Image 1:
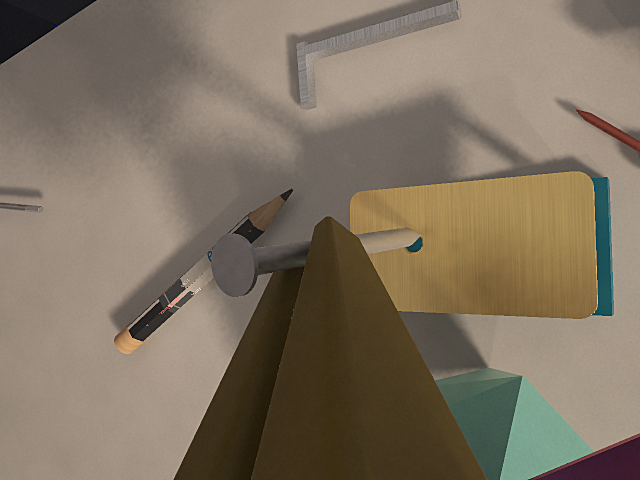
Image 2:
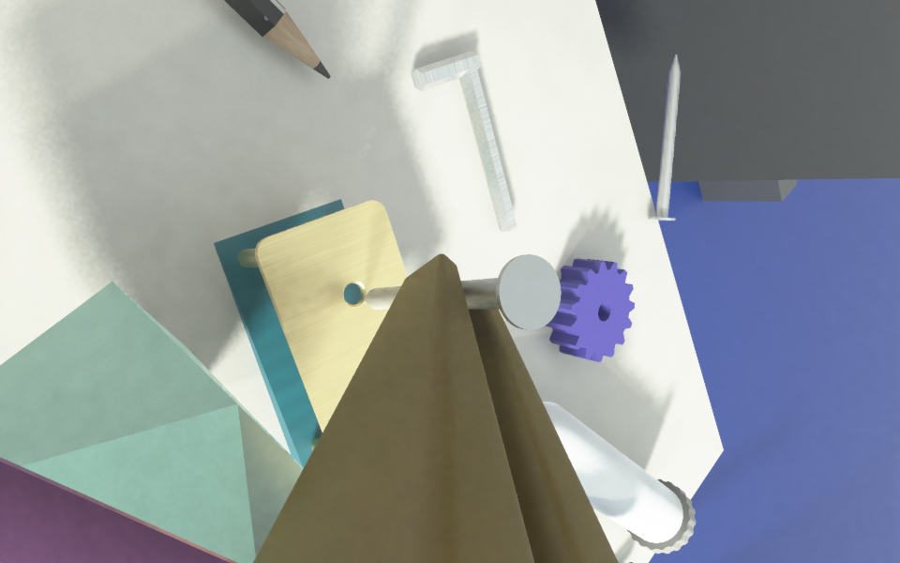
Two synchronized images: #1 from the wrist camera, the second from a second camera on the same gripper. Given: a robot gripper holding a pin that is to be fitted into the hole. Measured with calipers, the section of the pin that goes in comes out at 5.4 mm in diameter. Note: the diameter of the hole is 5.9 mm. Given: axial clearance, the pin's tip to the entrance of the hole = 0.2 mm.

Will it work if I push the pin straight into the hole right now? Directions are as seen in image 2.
No. Swing the pin's back end 3° down in the image and 8° away from the camera, pivoting on its tip. Move the pin 1.2 mm up in the image and 3.2 mm toward the camera. Then slide it straight in.
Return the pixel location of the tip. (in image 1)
(420,234)
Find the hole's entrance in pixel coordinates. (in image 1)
(412,242)
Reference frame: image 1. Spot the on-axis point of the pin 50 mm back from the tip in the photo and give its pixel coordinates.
(313,252)
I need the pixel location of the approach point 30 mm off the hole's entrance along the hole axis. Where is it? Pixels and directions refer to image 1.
(365,239)
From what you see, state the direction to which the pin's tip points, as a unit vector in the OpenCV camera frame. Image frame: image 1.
[0.62, -0.09, 0.78]
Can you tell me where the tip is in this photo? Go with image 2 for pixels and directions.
(365,299)
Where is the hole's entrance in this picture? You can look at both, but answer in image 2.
(354,293)
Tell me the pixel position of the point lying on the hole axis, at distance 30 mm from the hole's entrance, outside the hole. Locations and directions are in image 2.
(417,298)
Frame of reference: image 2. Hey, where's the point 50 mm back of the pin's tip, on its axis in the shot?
(456,295)
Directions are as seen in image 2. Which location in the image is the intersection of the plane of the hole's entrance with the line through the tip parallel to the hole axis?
(364,299)
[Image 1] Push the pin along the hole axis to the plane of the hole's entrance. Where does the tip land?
(420,234)
